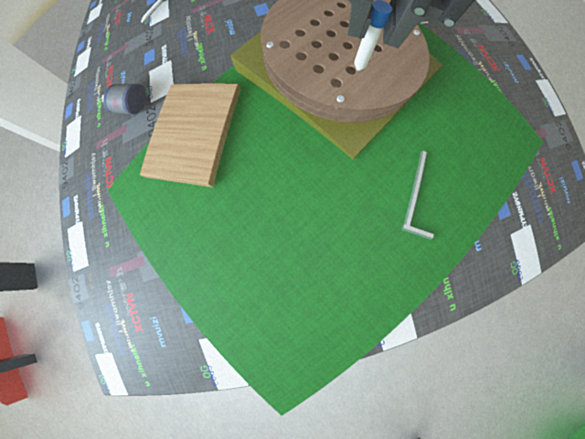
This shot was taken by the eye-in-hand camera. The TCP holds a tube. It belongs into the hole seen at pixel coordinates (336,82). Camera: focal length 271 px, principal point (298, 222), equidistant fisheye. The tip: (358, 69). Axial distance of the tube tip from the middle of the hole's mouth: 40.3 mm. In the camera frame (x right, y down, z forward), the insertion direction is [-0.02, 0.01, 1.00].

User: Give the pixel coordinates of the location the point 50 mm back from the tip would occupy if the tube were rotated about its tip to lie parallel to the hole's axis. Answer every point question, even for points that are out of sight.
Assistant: (377, 25)
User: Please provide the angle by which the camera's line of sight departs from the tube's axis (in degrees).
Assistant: 36°
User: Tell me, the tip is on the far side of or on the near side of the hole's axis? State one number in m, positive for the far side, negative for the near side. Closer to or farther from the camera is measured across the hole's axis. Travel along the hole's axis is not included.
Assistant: -0.0071
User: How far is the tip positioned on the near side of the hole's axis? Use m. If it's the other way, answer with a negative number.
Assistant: 0.0071
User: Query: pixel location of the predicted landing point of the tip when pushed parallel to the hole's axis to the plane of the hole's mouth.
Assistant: (348, 94)
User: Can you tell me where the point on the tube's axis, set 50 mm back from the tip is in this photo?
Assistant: (375, 24)
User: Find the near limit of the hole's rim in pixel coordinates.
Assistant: (335, 86)
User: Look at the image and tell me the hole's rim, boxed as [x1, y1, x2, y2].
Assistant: [331, 78, 341, 87]
